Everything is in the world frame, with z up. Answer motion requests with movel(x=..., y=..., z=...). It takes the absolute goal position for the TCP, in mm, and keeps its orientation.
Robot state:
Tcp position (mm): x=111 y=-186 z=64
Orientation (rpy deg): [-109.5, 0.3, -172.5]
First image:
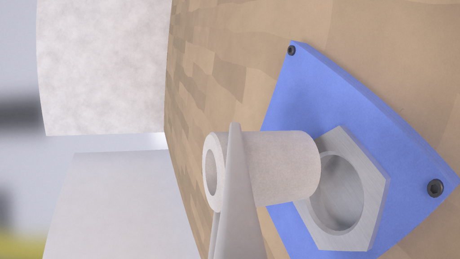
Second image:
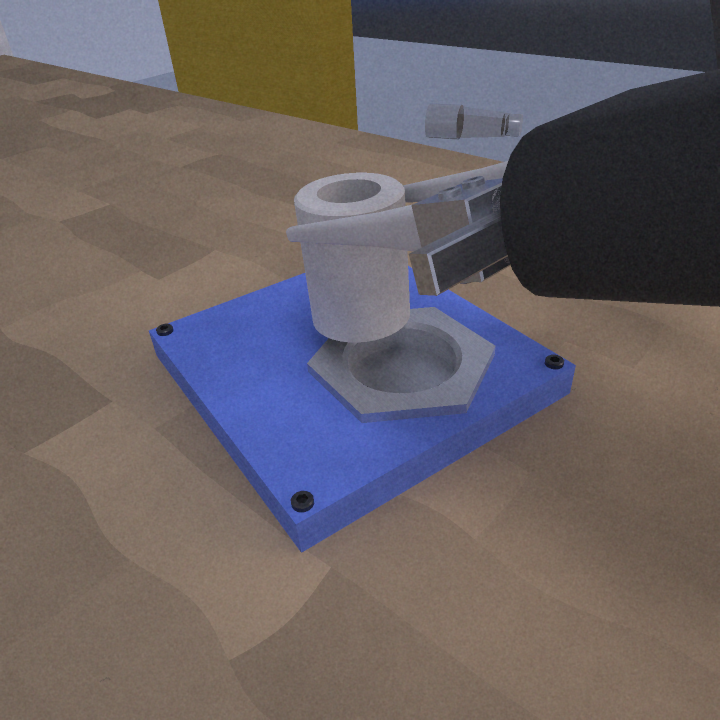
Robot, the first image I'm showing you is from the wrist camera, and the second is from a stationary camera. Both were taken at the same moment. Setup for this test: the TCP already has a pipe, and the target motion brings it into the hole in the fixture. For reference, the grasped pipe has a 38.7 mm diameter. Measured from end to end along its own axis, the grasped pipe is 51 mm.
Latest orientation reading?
[-109.5, 0.3, -172.5]
